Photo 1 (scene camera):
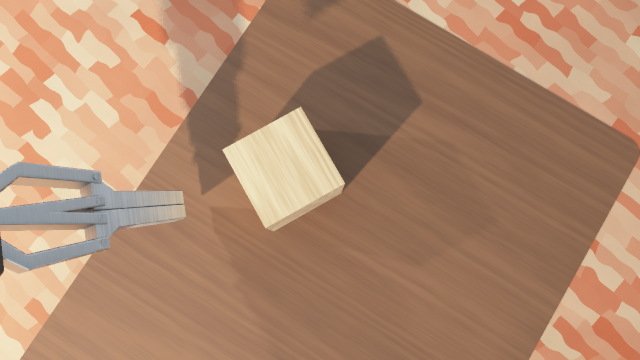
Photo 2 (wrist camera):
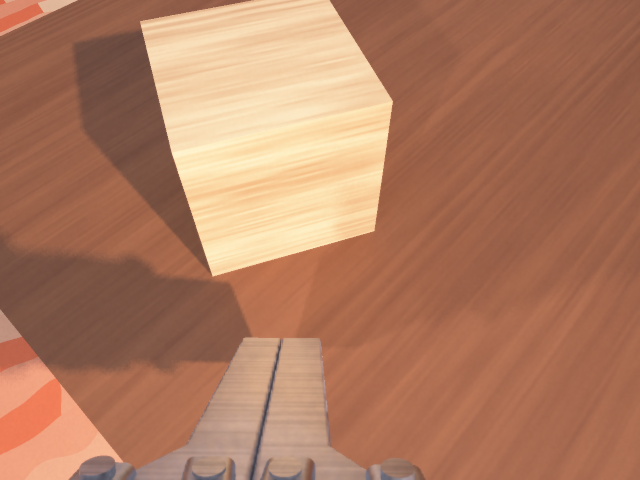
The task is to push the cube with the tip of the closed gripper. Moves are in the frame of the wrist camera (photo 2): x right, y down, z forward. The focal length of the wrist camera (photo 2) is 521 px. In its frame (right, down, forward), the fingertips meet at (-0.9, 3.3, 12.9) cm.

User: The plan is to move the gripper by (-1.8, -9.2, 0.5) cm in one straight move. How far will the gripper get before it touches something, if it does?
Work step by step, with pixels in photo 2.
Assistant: Path of the gripper's tip: (281, 373) to (212, 10)
Height above the table: 2.5 cm to 7.3 cm
After 4.7 cm, a finger hits the cube at (209, 149).
Answer: About 4.7 cm

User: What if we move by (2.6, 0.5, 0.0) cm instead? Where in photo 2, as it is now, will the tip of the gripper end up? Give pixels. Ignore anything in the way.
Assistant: (385, 393)
